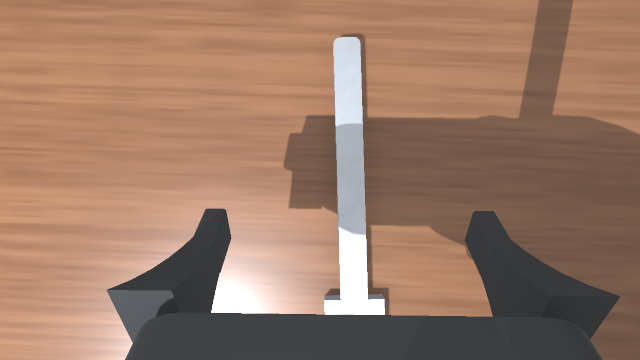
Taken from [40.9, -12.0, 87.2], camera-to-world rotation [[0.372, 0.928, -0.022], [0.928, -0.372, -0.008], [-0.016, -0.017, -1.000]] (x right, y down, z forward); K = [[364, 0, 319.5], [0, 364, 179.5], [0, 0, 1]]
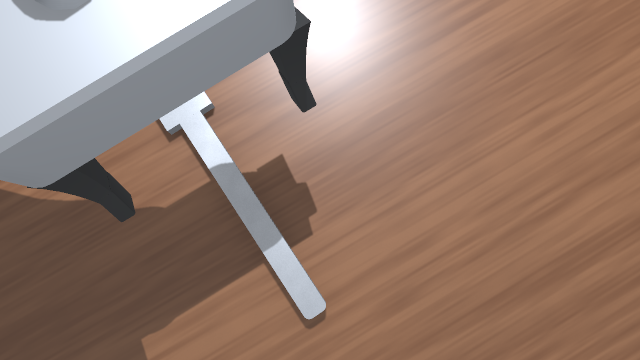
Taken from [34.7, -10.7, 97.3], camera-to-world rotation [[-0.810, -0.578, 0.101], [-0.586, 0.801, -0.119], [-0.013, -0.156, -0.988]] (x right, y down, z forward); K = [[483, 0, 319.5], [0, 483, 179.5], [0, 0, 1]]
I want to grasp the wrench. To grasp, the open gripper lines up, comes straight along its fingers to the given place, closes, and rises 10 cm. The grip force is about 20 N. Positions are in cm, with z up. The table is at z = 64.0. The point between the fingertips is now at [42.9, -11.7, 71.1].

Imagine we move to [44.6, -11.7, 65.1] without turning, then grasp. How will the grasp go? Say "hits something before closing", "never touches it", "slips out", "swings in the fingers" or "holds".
holds

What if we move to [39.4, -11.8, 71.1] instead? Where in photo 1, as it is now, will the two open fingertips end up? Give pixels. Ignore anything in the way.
[198, 150] and [436, 152]

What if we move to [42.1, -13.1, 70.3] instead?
[200, 217] and [426, 220]

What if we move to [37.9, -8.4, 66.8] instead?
[271, 112] and [459, 113]

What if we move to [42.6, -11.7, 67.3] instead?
[246, 212] and [438, 214]
